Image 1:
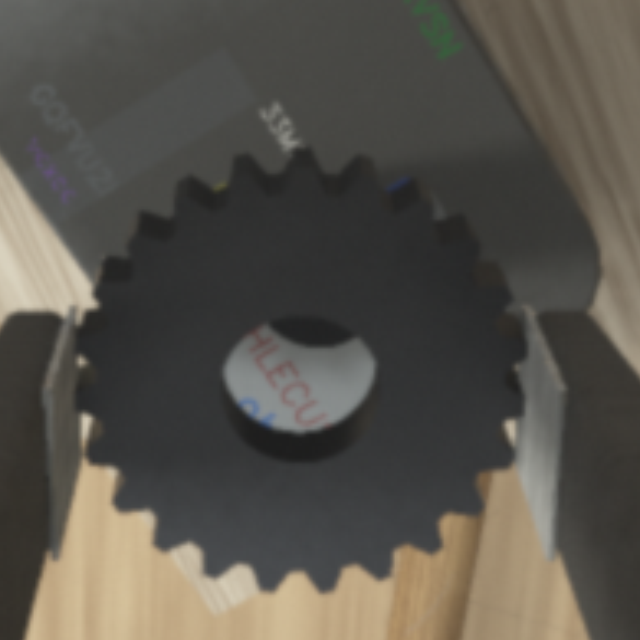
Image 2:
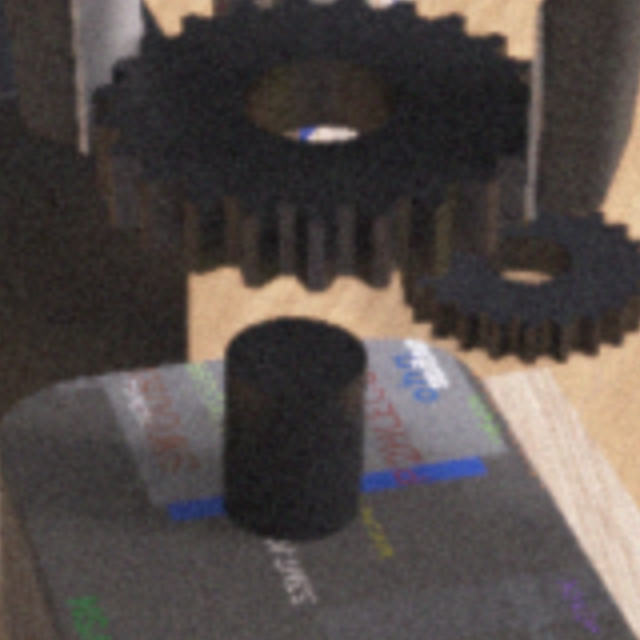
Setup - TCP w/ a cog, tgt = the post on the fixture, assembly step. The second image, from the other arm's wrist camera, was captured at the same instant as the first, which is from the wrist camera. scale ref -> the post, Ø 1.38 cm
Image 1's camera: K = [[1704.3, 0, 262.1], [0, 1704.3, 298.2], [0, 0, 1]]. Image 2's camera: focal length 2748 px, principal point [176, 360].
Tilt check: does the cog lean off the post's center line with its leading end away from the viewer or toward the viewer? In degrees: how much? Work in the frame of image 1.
1 degree away
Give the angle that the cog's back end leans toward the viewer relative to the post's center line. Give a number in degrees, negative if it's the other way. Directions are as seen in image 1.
1
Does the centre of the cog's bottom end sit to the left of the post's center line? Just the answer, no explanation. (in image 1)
Yes
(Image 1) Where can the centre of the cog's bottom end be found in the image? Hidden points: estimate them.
[299, 361]
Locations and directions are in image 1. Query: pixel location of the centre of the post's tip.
[319, 287]
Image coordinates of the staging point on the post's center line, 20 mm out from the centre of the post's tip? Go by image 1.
[320, 362]
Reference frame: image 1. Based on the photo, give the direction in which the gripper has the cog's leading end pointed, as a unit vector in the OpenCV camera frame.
[0.00, -0.33, 0.94]
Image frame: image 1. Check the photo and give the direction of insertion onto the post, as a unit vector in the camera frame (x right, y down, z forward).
[0.03, -0.36, 0.93]
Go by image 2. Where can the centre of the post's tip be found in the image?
[295, 355]
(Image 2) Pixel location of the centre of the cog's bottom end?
[320, 168]
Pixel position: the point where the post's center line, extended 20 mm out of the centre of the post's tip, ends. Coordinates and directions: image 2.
[301, 174]
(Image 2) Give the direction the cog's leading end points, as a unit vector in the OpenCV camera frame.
[0.03, 0.82, 0.58]
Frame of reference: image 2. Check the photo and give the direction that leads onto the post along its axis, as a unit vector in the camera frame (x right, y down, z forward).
[0.00, 0.83, 0.56]
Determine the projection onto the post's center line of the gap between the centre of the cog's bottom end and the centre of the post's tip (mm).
21
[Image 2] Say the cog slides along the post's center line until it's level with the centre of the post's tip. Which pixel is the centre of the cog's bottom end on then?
[314, 363]
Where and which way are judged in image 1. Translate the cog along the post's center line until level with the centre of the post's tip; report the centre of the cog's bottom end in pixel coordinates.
[300, 281]
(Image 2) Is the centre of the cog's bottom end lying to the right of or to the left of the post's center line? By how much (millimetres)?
2 mm right
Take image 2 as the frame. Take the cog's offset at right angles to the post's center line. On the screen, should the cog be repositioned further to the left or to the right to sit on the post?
It should be repositioned further to the left.
